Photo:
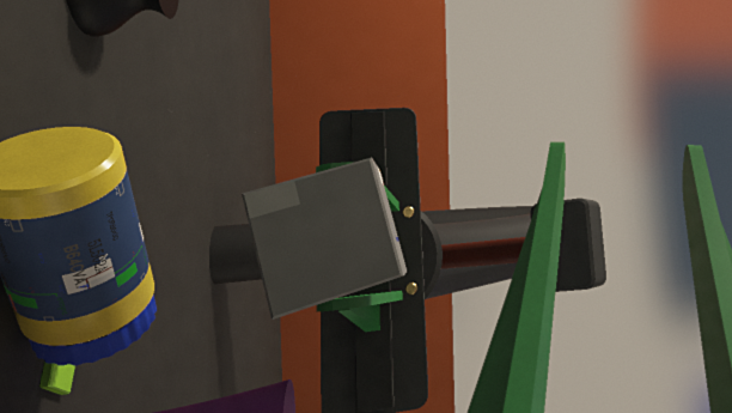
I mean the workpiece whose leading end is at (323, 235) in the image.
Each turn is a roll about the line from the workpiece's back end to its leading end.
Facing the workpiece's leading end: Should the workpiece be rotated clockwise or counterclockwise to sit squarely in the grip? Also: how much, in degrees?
clockwise, 13°
